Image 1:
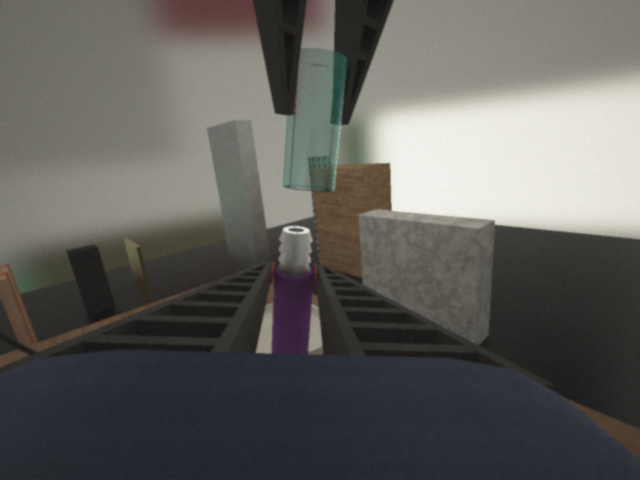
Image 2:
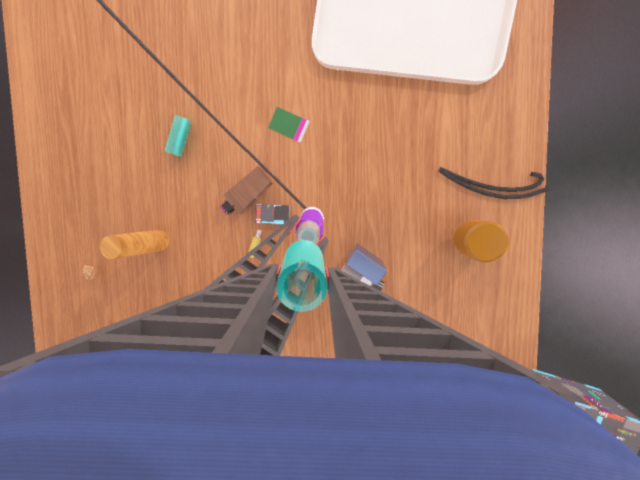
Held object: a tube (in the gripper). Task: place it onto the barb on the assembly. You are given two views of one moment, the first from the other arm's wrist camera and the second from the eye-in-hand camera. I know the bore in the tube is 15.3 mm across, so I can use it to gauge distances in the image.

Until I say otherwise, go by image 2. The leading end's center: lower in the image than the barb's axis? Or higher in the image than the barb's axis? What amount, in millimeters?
8.0 mm lower
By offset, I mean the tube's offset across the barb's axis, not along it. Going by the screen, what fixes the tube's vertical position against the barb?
Bring it higher
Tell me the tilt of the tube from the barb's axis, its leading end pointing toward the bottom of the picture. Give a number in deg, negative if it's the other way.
1.5
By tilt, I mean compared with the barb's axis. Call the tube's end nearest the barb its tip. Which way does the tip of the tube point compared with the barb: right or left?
Left
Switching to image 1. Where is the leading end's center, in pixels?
[308, 188]
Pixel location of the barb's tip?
[296, 229]
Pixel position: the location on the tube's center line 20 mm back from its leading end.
[312, 136]
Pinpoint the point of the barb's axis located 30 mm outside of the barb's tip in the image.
[300, 160]
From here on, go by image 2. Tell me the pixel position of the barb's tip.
[307, 237]
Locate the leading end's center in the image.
[303, 258]
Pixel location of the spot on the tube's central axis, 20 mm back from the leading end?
[303, 268]
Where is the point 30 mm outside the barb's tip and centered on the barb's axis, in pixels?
[304, 249]
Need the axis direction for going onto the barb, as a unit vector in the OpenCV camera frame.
[0.01, -0.21, 0.98]
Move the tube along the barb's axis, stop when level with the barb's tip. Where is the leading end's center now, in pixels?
[305, 249]
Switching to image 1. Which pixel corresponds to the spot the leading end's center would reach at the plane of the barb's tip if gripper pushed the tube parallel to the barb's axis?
[305, 234]
